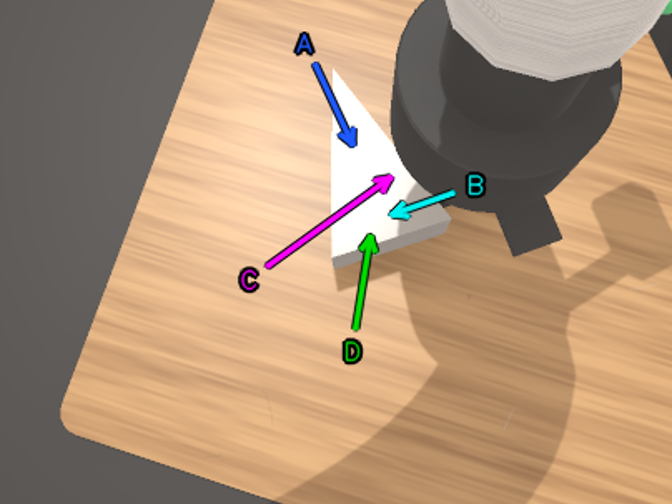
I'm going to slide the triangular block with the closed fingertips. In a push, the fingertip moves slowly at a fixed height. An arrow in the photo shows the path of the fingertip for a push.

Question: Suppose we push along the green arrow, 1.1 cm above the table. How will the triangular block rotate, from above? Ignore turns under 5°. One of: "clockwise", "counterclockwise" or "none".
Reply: none
